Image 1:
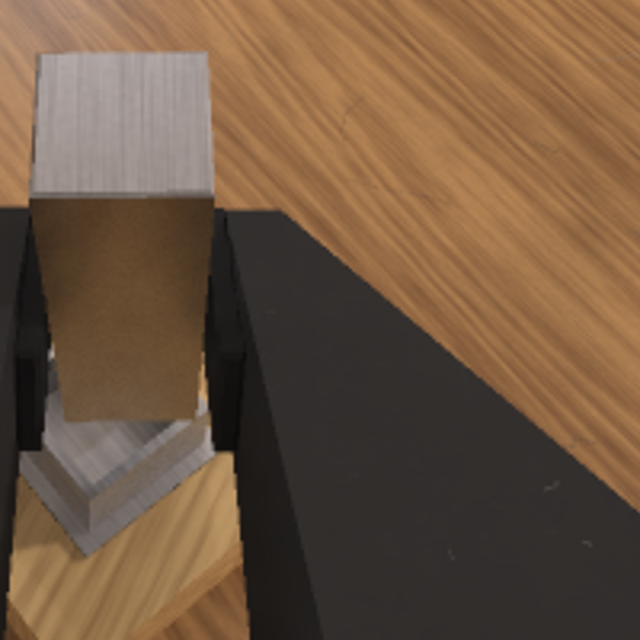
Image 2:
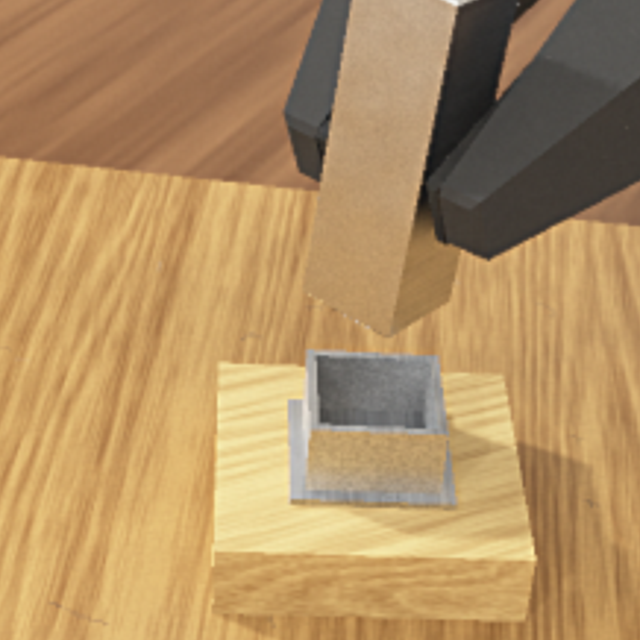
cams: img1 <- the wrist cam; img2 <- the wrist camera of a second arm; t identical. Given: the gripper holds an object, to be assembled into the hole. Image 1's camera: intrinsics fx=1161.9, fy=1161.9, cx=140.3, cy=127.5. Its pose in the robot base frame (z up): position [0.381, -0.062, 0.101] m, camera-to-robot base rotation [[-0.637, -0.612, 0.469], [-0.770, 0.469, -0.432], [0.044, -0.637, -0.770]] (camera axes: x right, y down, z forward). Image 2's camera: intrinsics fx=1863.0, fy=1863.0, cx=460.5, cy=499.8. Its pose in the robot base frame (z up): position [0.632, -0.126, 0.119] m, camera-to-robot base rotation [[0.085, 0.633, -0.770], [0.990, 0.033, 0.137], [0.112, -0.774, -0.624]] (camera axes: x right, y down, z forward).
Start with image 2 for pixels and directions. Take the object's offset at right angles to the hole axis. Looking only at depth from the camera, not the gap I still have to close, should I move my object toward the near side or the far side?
Toward the near side.
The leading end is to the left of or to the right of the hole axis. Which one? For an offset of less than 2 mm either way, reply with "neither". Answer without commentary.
neither
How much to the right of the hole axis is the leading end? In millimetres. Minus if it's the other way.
-1
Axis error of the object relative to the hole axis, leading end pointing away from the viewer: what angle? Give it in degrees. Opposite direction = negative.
-2
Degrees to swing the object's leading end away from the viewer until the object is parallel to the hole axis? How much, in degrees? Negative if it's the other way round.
2
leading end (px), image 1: (130,361)
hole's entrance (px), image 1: (103,396)
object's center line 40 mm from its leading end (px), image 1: (123,159)
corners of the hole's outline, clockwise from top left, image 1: (11,386), (113,315), (195,406), (92,485)
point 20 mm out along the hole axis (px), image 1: (107,310)
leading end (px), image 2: (376,298)
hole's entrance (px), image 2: (376,391)
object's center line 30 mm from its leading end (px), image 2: (417,89)
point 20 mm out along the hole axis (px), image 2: (389,264)
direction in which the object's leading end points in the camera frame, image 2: [-0.20, 0.78, 0.59]
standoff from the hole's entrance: 13 mm
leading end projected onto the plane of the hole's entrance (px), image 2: (368,376)
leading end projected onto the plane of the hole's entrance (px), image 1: (126,412)
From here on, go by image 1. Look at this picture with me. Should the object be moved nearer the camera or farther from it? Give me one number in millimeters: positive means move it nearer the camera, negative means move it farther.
-2 mm
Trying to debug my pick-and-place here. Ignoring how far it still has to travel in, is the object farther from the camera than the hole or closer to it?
Closer
